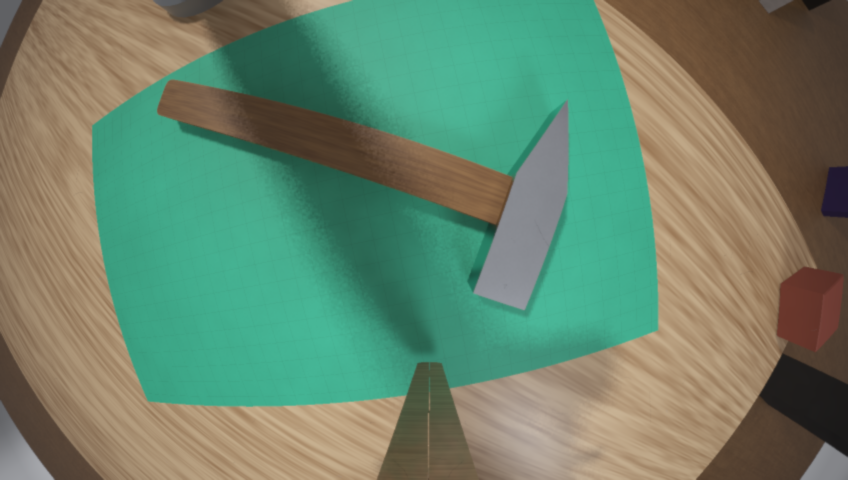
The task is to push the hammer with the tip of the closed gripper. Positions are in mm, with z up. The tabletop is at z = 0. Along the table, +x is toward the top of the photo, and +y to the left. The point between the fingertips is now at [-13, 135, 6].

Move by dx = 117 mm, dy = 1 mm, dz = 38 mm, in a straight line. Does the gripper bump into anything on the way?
No

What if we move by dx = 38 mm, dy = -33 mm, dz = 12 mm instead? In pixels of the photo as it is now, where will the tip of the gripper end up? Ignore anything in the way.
[506, 297]
